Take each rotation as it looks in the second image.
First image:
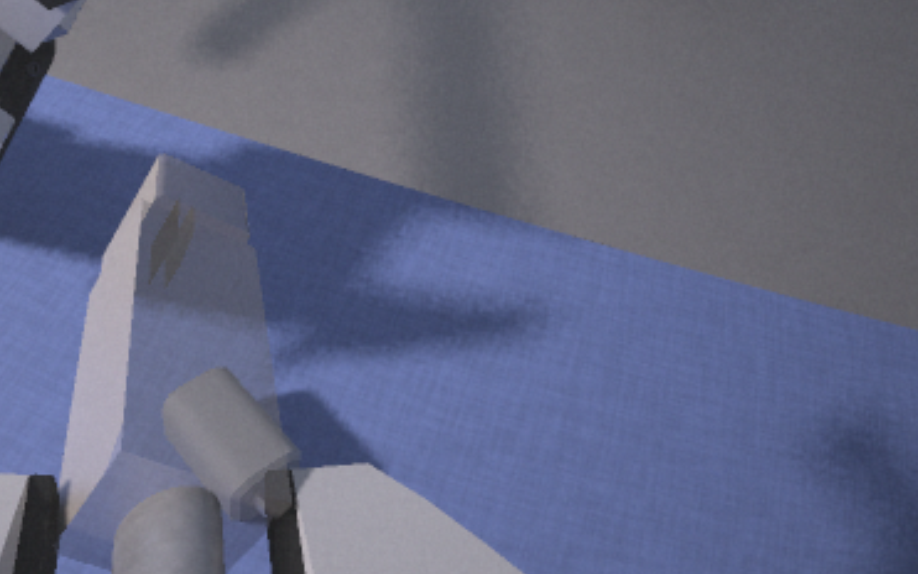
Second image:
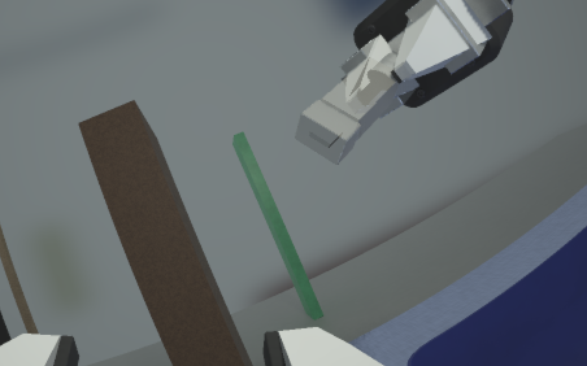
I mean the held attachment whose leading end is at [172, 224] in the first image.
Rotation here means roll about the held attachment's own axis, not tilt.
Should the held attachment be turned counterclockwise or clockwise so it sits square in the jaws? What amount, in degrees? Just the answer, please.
29.3° clockwise
